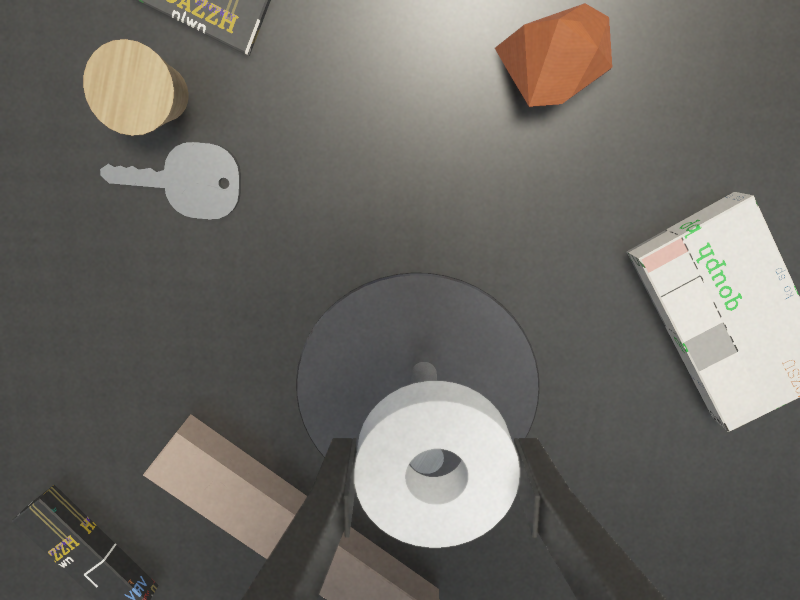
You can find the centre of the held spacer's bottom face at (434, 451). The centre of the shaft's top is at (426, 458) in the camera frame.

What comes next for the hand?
Move the held spacer 2.0 mm left and 19.3 mm to the far side. Then push it straight on.
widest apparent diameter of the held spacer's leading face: 153 px
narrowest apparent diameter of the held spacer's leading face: 136 px
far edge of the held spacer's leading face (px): (436, 517)
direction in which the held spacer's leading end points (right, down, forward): [0.00, -0.27, 0.96]
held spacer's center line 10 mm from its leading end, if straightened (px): (435, 474)
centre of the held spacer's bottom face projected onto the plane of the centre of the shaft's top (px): (431, 396)
